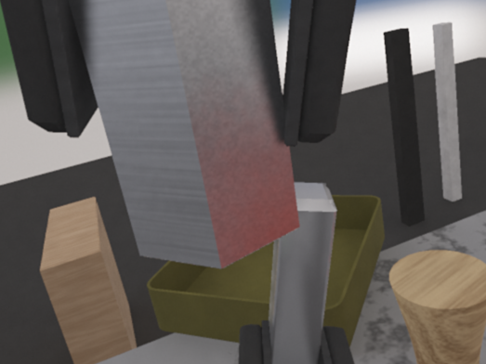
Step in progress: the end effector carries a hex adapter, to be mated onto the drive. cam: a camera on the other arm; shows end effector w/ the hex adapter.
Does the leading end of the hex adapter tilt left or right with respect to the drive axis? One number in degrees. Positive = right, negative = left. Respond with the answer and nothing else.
11.1

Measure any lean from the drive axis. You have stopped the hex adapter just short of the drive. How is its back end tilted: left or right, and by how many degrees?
Left, 11.1°

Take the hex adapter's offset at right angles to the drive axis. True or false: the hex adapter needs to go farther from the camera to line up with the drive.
True

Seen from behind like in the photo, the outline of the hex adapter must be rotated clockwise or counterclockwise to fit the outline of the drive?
counterclockwise

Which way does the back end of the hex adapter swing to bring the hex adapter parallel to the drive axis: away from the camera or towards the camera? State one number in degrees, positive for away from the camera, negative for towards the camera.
1.2

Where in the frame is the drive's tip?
(306, 190)

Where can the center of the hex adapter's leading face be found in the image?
(220, 220)

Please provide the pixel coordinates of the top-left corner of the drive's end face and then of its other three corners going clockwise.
(282, 180), (325, 181), (332, 201), (286, 199)

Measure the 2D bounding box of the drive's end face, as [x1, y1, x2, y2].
[282, 180, 332, 201]

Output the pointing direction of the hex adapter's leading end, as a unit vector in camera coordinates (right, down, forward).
[0.14, 0.92, 0.36]

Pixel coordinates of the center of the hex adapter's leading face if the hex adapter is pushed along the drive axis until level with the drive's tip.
(219, 238)

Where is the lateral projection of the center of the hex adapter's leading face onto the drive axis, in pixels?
(308, 175)

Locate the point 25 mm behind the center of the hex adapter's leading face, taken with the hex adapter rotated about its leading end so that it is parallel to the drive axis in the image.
(224, 36)
